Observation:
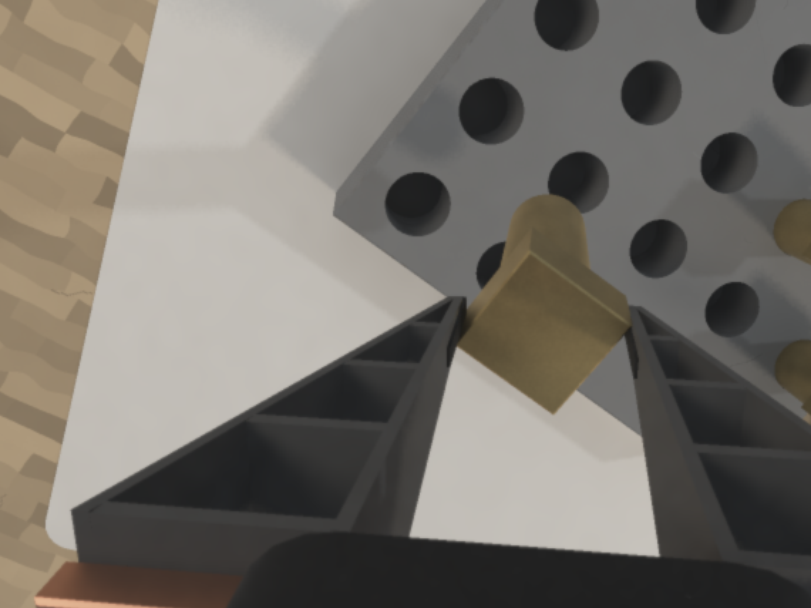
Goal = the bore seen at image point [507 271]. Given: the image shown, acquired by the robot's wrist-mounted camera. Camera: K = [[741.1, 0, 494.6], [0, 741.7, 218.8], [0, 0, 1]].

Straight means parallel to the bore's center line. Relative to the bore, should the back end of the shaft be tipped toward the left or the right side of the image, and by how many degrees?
Toward the right side, 14.9 degrees

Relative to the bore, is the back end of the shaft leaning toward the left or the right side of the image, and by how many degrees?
Toward the left side, 14.9 degrees

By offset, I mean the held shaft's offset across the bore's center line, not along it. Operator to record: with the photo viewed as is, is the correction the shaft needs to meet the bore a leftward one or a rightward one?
Leftward

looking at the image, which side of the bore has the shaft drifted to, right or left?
right

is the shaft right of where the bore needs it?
yes

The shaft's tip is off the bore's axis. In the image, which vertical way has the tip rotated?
Up

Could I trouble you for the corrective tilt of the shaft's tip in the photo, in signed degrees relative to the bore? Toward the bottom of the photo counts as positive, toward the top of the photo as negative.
+2.7°

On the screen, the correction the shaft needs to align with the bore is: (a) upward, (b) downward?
(b) downward

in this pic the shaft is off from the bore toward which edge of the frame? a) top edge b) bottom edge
a

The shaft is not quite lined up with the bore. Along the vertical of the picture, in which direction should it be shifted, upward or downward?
Downward
